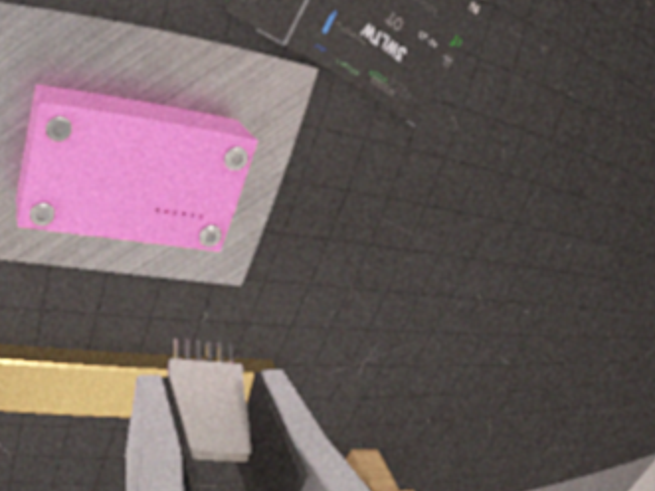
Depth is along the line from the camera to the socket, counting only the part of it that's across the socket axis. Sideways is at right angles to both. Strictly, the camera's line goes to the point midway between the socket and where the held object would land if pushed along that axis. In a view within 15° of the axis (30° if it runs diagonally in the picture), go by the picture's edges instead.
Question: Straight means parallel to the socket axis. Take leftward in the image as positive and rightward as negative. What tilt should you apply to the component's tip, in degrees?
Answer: 14°
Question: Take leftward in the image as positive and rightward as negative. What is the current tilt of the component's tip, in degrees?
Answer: -14°
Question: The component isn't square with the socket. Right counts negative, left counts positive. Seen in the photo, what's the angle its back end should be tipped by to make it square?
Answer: -14°
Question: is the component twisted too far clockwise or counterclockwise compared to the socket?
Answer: counterclockwise
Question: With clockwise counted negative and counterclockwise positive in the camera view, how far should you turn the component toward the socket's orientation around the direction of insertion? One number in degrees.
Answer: -9°
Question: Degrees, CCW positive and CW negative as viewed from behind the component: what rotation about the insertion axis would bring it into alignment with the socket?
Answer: -9°
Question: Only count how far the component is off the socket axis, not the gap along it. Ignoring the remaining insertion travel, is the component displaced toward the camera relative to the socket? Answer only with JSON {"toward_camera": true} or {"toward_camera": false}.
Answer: {"toward_camera": false}
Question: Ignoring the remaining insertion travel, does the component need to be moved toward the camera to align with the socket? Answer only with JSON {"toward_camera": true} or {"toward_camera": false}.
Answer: {"toward_camera": true}
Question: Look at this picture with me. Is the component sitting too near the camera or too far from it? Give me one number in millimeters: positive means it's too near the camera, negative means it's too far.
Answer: -11 mm
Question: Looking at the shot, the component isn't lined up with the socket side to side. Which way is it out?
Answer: Left
